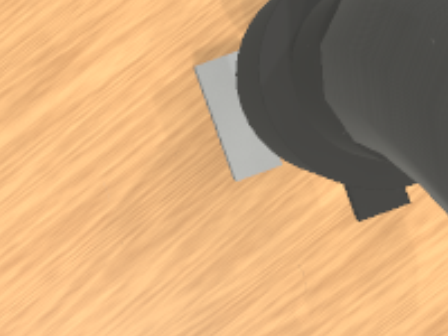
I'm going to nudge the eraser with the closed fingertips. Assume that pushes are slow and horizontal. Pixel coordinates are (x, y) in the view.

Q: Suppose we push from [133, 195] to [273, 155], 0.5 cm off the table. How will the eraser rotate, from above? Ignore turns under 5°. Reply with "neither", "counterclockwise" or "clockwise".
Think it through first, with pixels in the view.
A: In the view, it goes mostly right.
The center of mass is at [237, 115].
The push's line passes below the center of mass.
Pushing right, below the center of mass, turns it counterclockwise.
Answer: counterclockwise
